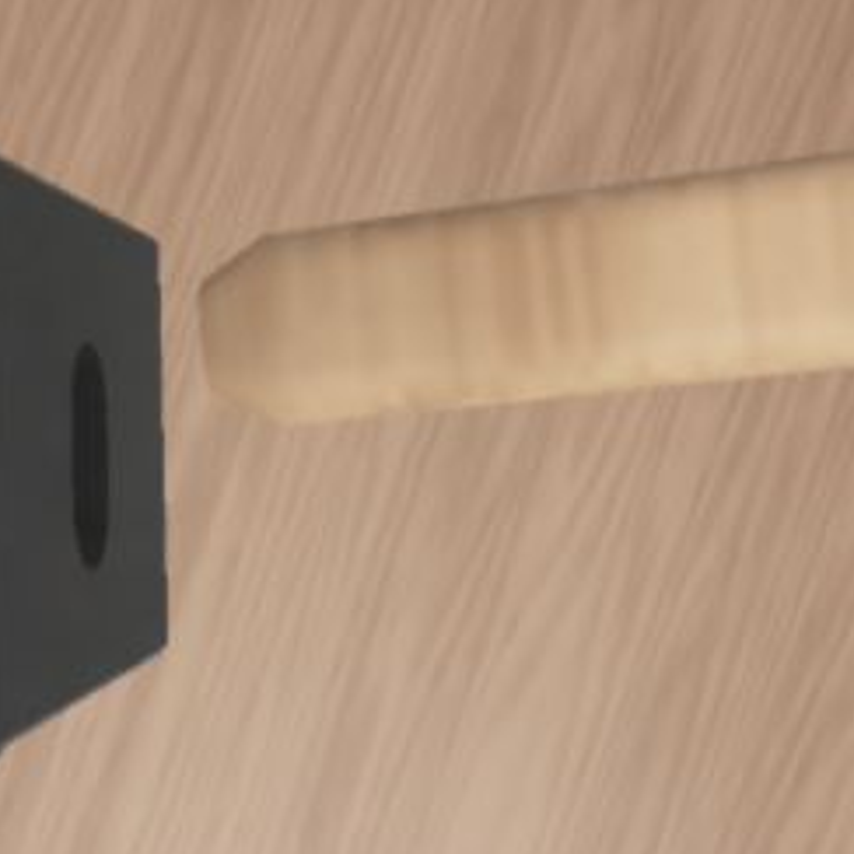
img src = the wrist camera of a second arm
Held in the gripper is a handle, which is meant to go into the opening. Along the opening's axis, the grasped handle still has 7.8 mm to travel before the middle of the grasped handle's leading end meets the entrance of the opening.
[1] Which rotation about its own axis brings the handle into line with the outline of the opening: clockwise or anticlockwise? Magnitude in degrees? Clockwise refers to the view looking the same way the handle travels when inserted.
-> 0°

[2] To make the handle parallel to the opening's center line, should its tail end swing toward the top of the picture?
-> no

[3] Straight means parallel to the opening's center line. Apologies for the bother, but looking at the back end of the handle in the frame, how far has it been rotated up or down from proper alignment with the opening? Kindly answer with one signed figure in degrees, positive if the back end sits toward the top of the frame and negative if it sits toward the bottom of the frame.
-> +4°

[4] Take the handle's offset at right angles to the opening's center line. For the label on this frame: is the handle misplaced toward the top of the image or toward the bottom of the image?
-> Top

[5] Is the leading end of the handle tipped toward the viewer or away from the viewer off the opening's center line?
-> away

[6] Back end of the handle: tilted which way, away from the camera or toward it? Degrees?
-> Toward the camera, 8°

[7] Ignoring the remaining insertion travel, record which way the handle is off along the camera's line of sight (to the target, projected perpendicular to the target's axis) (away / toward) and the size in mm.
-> Toward, 2 mm

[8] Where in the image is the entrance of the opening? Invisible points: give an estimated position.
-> (90, 456)

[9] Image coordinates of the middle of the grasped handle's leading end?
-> (210, 337)

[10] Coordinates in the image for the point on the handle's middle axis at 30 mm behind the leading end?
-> (753, 270)

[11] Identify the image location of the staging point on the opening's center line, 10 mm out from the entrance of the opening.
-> (255, 452)

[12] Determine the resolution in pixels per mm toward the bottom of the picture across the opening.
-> 16.6

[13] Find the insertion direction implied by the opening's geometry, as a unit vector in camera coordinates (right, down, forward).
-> [-0.97, 0.03, 0.22]

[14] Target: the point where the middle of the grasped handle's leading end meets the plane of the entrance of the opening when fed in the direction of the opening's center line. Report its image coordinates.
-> (81, 342)
